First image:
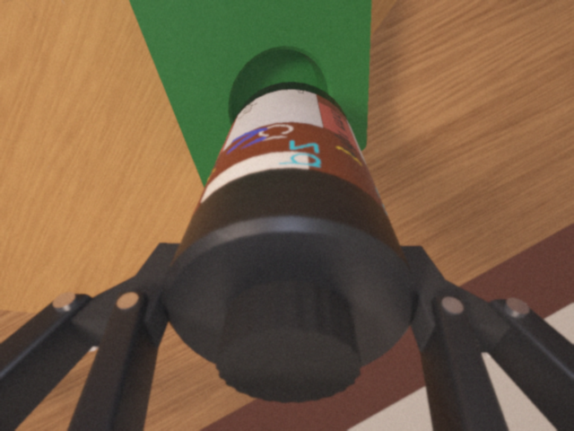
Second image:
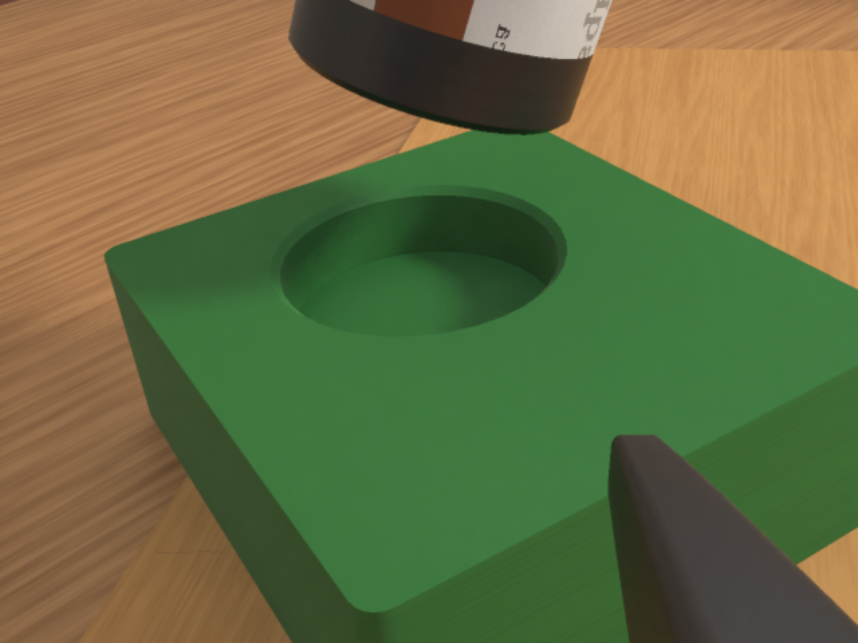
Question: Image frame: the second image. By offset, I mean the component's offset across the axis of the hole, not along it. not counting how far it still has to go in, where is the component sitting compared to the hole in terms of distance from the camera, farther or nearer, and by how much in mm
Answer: farther, 8.3 mm

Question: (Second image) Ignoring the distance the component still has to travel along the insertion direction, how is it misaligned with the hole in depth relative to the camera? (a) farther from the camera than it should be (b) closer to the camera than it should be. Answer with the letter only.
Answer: a

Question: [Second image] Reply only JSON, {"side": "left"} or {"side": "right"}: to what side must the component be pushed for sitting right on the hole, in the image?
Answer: {"side": "left"}

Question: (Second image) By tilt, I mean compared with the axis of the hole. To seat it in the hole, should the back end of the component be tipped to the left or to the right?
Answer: left

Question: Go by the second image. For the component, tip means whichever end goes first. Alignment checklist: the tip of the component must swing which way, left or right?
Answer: right

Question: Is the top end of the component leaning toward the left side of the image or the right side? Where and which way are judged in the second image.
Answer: Right side

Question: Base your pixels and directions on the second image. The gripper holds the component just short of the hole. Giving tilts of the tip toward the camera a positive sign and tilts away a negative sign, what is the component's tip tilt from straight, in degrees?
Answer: +5°

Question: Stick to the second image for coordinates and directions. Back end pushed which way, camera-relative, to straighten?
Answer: Toward the camera.

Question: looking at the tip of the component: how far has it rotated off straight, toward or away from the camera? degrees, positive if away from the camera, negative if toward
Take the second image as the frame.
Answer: -5°
